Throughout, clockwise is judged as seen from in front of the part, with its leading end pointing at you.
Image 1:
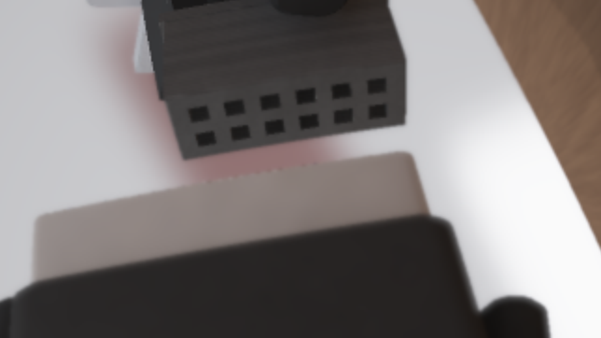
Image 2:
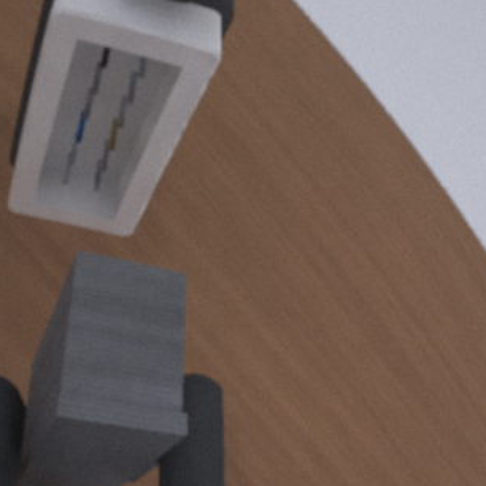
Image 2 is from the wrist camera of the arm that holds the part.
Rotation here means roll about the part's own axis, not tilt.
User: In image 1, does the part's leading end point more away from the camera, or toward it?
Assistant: Toward

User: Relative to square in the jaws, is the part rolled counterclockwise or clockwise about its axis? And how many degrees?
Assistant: 21° counterclockwise
